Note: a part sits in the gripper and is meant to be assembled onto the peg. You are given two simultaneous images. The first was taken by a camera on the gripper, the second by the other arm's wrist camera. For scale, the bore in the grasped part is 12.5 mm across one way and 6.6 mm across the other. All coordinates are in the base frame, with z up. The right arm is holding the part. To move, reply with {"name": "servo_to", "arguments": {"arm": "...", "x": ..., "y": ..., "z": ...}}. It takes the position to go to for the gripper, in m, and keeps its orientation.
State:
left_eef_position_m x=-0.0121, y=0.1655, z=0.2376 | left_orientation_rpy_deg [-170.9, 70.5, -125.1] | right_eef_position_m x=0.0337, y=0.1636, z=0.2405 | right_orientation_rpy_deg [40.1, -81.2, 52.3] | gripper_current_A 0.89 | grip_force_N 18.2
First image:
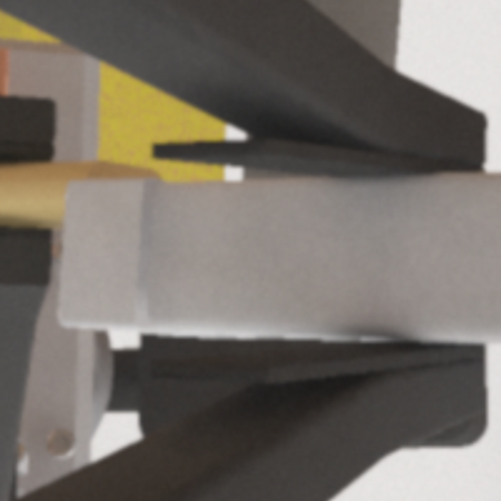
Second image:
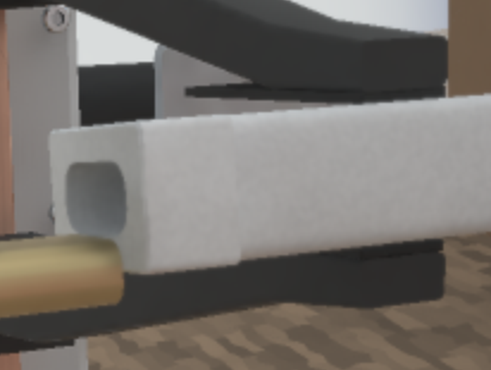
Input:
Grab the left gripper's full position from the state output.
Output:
x=-0.0121, y=0.1655, z=0.2376
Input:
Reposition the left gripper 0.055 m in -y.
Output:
{"name": "servo_to", "arguments": {"arm": "left", "x": -0.0121, "y": 0.1105, "z": 0.2376}}
